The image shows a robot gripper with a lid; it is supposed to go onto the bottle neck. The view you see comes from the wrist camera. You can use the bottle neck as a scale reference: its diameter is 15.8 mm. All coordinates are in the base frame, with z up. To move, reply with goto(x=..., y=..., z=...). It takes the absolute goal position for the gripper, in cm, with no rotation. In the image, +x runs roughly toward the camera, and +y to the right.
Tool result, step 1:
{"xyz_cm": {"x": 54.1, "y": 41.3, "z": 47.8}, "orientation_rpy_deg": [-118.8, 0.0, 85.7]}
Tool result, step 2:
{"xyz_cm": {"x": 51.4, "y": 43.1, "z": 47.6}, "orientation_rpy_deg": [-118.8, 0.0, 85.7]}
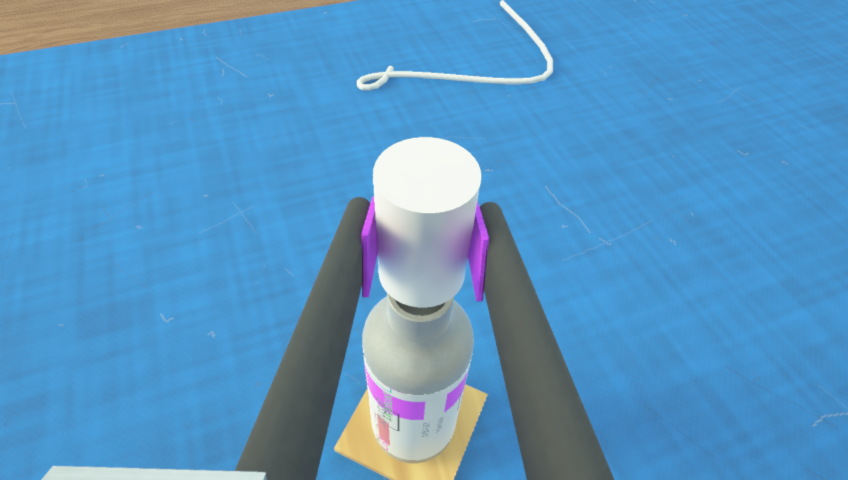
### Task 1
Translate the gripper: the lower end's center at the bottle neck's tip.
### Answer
goto(x=51.4, y=43.1, z=46.8)
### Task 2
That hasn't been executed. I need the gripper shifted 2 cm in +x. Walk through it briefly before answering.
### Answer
Now at {"x": 51.4, "y": 43.1, "z": 47.6}
Move by {"x": 2.0, "y": 0.0, "z": 0.0}
x: 51.4 + 2.0 = 53.4
y: 43.1 + 0.0 = 43.1
z: 47.6 + 0.0 = 47.6
Answer: goto(x=53.4, y=43.1, z=47.6)
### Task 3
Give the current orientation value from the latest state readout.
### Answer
[-118.8, 0.0, 85.7]
